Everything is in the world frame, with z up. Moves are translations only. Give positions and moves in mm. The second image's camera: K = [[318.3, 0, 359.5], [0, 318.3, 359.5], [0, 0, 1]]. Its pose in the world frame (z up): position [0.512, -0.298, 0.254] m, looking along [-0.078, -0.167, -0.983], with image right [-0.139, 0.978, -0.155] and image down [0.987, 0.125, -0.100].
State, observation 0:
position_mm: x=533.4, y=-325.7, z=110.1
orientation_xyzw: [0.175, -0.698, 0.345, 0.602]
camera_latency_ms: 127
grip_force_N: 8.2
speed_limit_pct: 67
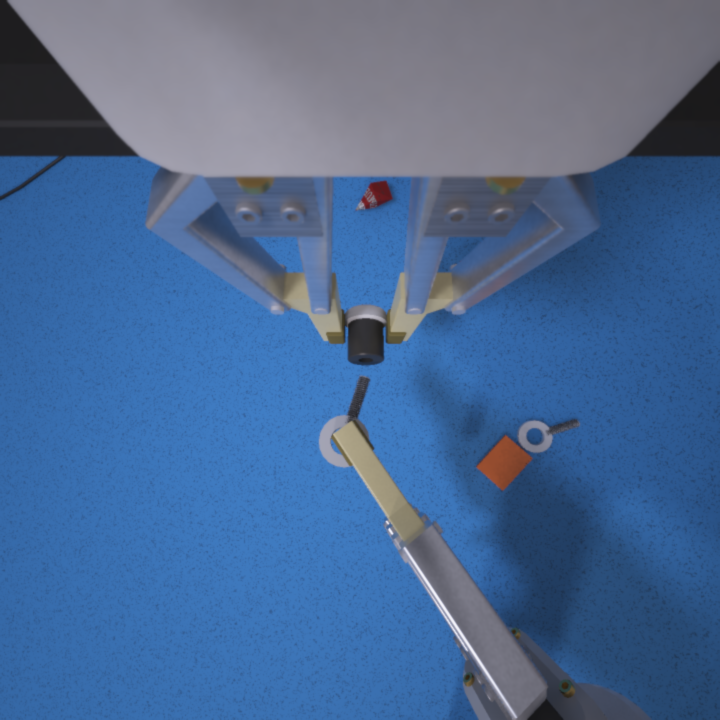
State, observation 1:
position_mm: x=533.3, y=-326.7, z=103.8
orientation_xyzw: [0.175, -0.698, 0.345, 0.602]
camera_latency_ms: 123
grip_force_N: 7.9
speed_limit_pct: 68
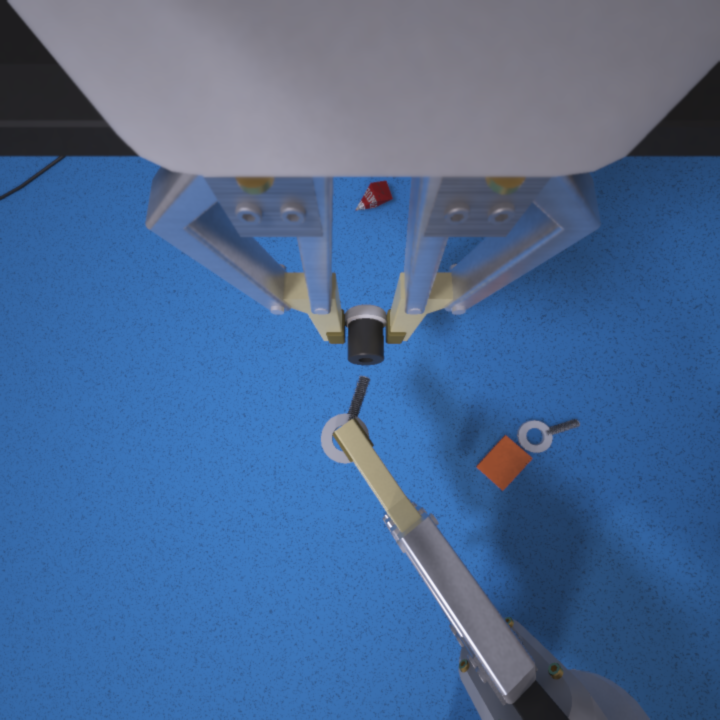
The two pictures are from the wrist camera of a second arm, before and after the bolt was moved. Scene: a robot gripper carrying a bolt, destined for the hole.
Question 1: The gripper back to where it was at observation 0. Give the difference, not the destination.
x=0.1, y=1.0, z=6.3
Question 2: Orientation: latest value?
[0.175, -0.698, 0.345, 0.602]
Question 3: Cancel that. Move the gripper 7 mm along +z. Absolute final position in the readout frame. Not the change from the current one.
x=533.3, y=-326.7, z=110.8
